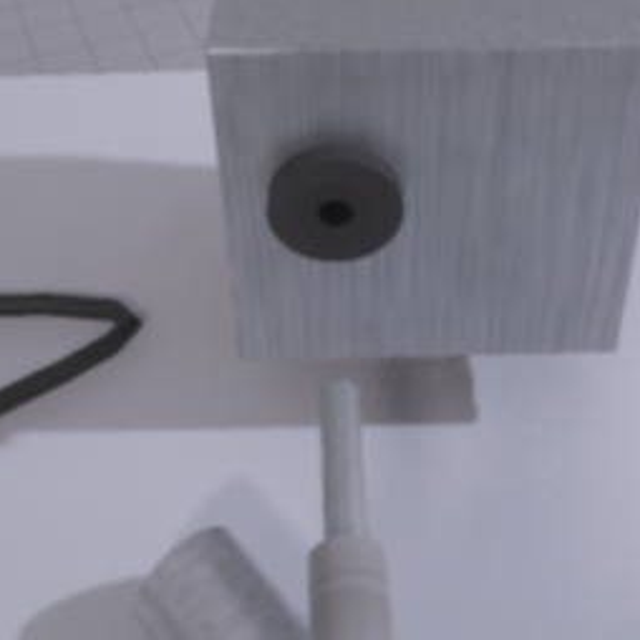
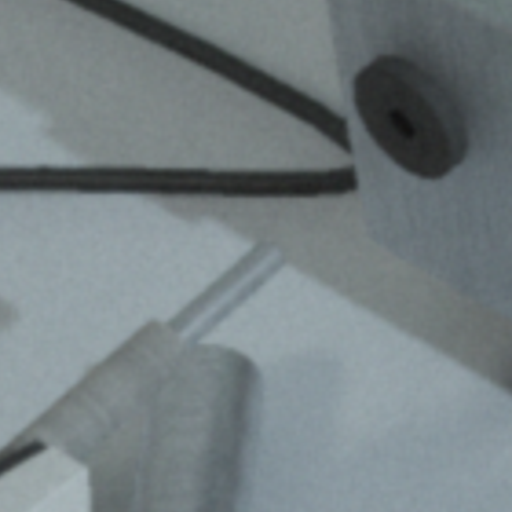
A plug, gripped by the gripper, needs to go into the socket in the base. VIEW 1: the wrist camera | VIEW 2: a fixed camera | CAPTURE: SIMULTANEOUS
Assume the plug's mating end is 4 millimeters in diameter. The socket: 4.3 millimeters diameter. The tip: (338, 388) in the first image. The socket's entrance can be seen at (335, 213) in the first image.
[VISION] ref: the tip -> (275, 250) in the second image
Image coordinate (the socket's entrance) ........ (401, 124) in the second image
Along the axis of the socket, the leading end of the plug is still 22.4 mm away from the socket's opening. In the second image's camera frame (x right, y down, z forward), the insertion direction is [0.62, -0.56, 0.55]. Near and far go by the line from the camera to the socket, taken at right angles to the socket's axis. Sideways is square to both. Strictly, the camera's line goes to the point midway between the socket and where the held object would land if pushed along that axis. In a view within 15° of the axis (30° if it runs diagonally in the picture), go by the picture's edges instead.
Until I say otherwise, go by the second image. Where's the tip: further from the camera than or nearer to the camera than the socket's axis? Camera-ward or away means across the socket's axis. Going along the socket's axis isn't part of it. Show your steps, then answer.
The second image: tip at (275, 250), socket at (401, 124)
The first image: tip at (338, 388), socket at (335, 213)
Let g be the gap along the axis, d the offset away from the second image's camera, and s the offset downward in the second image
s ≈ 2.2 mm
In the second image it looks 20.6 mm out along the axis: 0.87 g + 0.49 d = 20.6
In the first image it looks 0.4 mm across the axis (right is positive): -0.63 d + 0.78 s = 0.4
Solving: g = 22.5 mm, d = 2.1 mm
=> further
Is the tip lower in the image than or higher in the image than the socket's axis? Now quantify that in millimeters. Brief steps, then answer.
Tip at (275, 250), socket at (401, 124)
Gap along the axis ≈ 22.4 mm
Pushed straight in, it lands at (406, 144)
Its miss has a component of 18.7 px toward the bottom of the picture
Scale that way ≈ 8.39 px/mm
Offset = 18.7 / 8.39 = 2.2 mm
=> 2.2 mm lower
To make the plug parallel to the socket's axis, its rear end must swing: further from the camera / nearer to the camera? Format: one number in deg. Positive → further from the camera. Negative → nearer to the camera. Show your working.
If it were straight, the plug would be seen about 64° from end-on
It's seen about 62° from end-on
Its rear end leans 64 - 62 = 2° nearer to the camera, so its tip points further from the camera
=> 2
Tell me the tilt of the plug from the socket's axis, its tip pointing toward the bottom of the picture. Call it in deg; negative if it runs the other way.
-2
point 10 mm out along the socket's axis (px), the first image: (335, 276)
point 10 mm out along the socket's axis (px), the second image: (344, 170)
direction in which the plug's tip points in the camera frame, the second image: [0.59, -0.57, 0.57]
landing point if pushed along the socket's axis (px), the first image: (338, 232)
